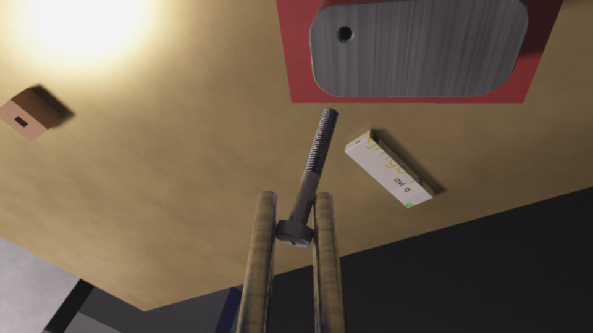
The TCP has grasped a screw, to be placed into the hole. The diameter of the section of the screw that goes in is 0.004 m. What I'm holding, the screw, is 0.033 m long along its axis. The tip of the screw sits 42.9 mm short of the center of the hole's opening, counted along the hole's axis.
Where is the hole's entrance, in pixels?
[345, 34]
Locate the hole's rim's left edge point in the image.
[338, 33]
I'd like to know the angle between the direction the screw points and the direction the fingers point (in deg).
31°
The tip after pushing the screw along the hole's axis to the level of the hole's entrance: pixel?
[346, 40]
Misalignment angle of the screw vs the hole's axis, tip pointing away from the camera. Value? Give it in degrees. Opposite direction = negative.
-20
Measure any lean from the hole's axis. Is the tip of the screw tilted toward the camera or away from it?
toward
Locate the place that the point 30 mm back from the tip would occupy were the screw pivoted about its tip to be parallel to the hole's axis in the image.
[310, 207]
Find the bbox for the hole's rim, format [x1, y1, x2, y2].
[338, 27, 352, 41]
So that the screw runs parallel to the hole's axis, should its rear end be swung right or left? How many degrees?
Right, 4°
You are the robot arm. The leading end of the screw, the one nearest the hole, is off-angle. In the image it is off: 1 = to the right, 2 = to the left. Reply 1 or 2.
1
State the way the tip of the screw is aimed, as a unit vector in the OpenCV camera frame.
[0.28, -0.86, 0.42]
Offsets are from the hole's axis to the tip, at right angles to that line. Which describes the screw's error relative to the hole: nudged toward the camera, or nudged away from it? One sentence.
It's nudged away from the camera.
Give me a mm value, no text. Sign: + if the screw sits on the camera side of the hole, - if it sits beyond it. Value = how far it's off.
-2.0
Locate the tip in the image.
[330, 112]
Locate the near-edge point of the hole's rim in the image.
[346, 27]
